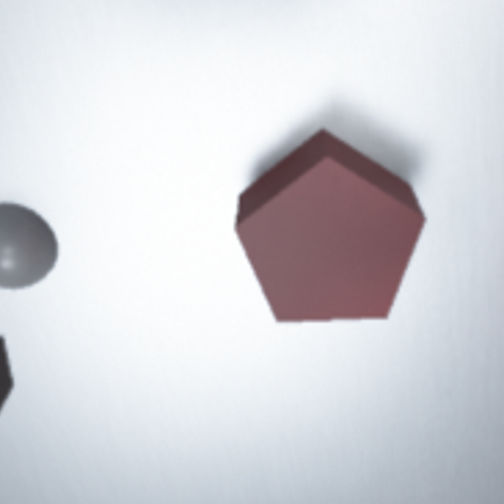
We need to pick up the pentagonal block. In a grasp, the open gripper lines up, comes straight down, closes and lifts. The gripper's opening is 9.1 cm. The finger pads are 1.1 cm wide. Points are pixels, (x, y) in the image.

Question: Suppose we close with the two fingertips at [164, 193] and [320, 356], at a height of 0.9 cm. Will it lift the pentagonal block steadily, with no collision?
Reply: No
